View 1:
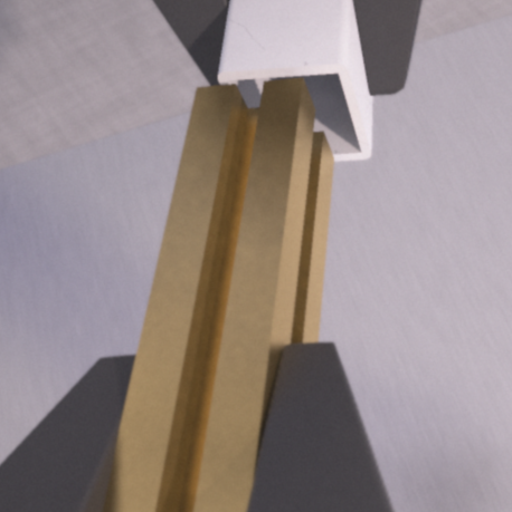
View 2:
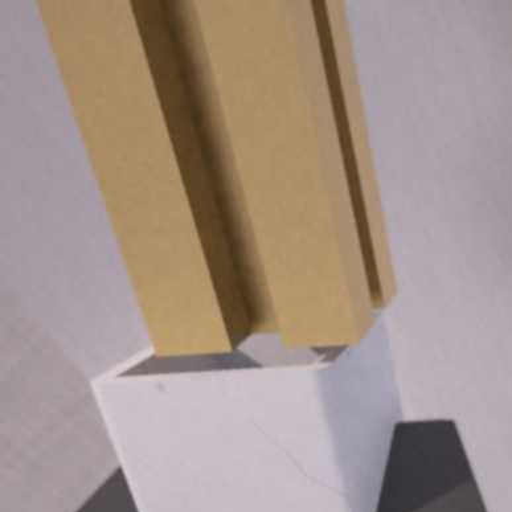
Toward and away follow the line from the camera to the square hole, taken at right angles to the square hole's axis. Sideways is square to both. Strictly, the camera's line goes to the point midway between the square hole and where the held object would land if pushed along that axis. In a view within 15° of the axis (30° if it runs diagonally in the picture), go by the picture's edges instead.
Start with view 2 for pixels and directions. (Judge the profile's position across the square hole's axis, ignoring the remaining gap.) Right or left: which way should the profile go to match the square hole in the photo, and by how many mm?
Left, 3.2 mm
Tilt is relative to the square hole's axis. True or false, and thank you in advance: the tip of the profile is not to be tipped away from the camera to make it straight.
True
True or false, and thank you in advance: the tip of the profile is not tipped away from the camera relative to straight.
False
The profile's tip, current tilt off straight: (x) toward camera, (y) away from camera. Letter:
y
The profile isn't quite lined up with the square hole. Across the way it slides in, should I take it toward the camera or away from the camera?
away
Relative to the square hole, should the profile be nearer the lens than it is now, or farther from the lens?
Farther
